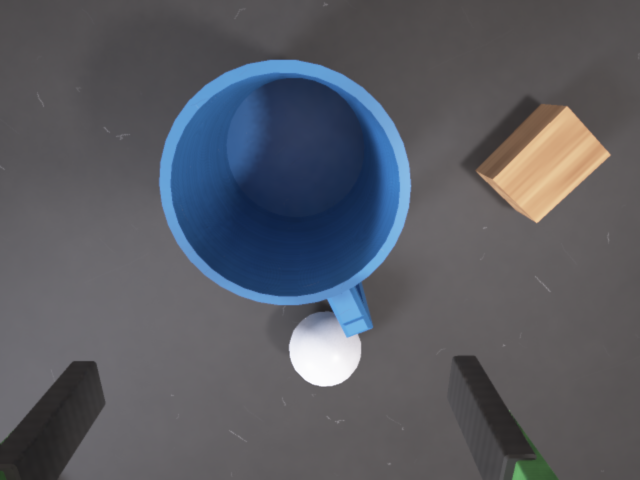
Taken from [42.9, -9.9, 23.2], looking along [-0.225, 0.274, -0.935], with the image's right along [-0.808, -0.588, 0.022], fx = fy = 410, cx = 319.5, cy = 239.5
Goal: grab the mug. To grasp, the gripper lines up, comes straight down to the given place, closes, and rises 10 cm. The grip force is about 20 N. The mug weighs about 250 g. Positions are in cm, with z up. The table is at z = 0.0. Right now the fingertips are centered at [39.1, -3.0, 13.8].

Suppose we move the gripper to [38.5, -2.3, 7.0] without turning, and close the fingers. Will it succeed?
Yes

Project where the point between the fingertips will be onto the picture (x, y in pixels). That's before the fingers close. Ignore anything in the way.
[290, 294]

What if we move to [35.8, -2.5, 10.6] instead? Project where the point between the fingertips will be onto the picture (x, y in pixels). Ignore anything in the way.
[349, 375]

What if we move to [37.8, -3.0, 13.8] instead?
[315, 401]
